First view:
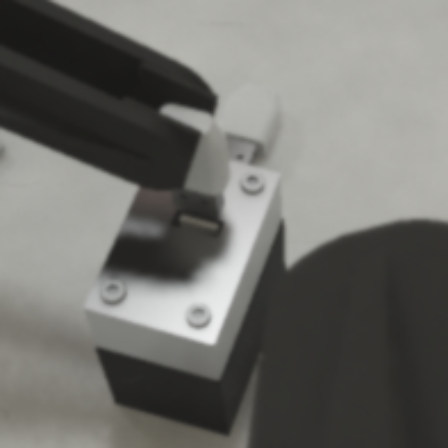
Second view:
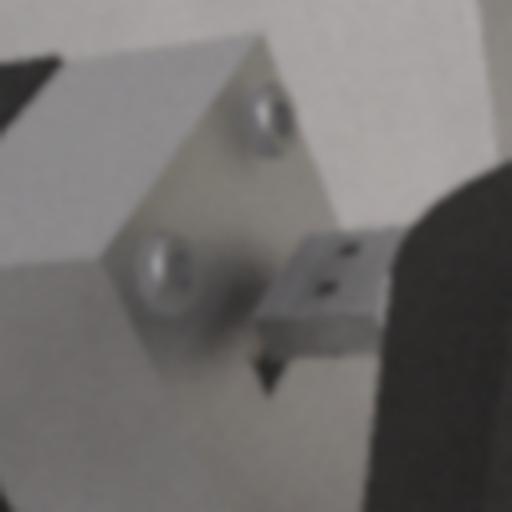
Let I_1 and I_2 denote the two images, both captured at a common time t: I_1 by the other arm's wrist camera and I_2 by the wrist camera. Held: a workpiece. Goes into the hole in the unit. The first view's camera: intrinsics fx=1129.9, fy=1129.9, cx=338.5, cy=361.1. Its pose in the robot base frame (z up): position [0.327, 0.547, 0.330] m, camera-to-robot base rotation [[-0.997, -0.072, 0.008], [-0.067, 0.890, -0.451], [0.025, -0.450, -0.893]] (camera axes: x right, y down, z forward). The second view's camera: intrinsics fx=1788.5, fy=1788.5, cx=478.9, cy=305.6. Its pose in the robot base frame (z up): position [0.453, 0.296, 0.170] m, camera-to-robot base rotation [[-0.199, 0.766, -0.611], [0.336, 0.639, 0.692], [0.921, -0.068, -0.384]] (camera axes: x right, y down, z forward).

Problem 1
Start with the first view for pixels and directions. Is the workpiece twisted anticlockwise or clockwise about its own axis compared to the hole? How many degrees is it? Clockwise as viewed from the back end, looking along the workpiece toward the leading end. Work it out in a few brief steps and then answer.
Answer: Across its leading end, its midline runs from (176, 198) to (222, 211)
Matched to the hole, that would run from (176, 199) to (222, 211)
So it's rolled about 1° clockwise
Answer: 1° clockwise
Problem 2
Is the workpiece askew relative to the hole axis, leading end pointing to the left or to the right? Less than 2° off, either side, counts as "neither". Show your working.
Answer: Leading end at (199, 205)
30 mm back along its center line: (186, 127)
If it were straight, that would be at (188, 127)
The difference has a component of 1.5 px to the left
At about 4.55 px/mm, that's 1.5 / 4.55 = 0.3 mm
Its back end leans asin(0.3 / 30) = 1° that way, so its leading end points to the right
Answer: neither
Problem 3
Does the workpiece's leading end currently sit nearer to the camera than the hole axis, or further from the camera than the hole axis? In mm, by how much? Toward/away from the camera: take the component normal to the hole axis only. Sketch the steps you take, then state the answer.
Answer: The first view: leading end at (199, 205), hole at (197, 223)
The second view: leading end at (285, 295), hole at (284, 329)
Let g be the gap along the axis, d the offset away from the first view's camera, and s the offset to the right in the first view
s ≈ 1.1 mm
In the first view it looks 4.3 mm out along the axis: 0.56 g + 0.83 d = 4.3
In the second view it looks 0.3 mm out along the axis: 0.88 g - 0.43 d + 0.22 s = 0.3
Solving: g = 2.0 mm, d = 3.9 mm
Answer: 3.9 mm further
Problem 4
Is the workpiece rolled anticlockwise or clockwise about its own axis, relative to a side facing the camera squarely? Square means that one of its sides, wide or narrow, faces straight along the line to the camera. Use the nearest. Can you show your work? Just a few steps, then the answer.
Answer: Across its leading end, its midline runs from (176, 198) to (222, 211)
Square to the camera, that would run from (175, 208) to (223, 201)
So it's rolled about 28° clockwise
Answer: Clockwise
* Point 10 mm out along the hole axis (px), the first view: (193, 199)
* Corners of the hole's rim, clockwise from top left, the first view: (176, 208), (225, 221), (218, 238), (169, 225)
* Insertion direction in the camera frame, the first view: [-0.03, 0.45, 0.89]
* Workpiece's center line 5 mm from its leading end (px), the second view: (339, 292)
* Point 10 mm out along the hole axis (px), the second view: (392, 322)
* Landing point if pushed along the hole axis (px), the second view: (264, 297)
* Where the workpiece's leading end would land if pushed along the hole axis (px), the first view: (200, 209)
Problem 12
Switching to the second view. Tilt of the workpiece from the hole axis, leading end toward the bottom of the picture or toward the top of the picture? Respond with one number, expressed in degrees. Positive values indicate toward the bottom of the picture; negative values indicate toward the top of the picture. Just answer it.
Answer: -1
